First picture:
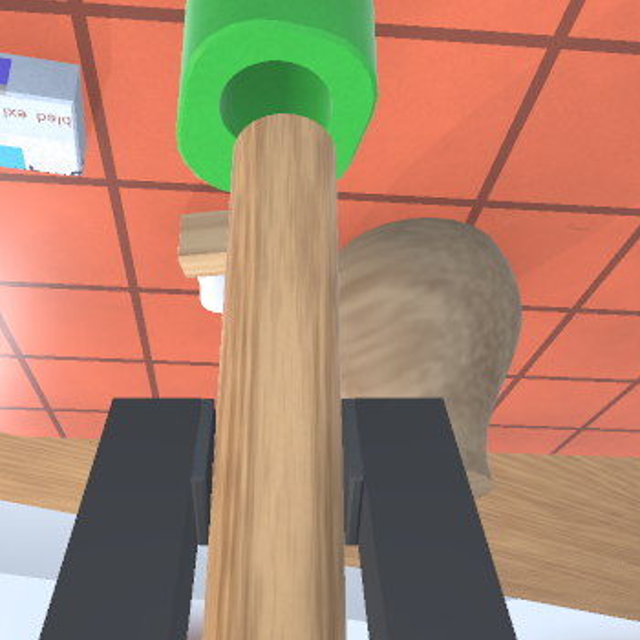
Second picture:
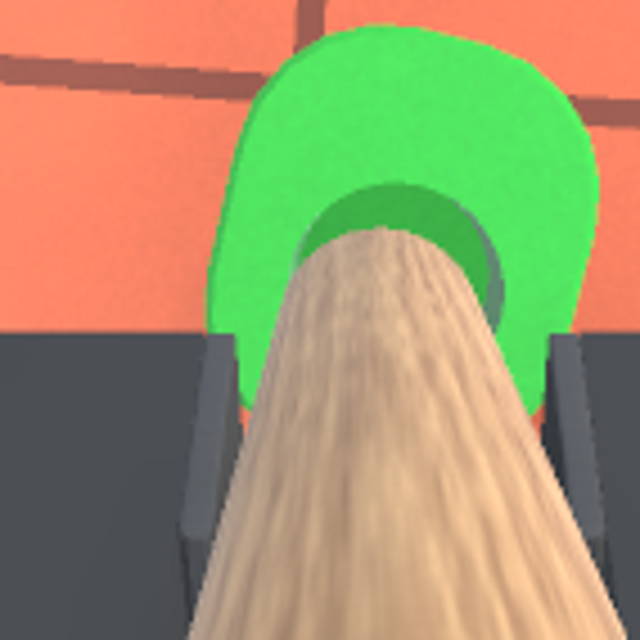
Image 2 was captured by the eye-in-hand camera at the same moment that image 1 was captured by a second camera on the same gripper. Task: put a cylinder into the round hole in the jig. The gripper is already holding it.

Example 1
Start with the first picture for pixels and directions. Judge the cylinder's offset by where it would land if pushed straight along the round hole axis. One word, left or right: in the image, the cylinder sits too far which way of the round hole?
right
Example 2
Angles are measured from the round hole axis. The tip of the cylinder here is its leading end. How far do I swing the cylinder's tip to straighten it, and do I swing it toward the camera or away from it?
4°, toward the camera
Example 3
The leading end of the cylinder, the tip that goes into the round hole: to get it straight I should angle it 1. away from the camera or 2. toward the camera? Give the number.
2
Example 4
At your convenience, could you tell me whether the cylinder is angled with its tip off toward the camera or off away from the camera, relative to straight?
Away
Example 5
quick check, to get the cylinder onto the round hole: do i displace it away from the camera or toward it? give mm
away from the camera, 2 mm
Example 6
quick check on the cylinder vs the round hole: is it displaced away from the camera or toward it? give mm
toward the camera, 2 mm
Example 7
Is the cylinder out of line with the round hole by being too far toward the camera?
Yes
